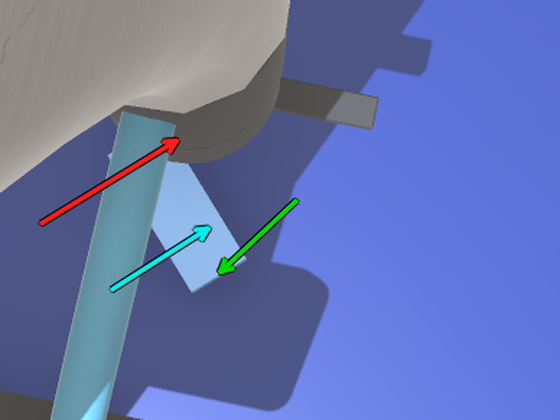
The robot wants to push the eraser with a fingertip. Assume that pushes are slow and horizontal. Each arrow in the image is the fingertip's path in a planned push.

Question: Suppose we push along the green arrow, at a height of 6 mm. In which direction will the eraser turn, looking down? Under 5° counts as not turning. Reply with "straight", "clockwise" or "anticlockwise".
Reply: clockwise
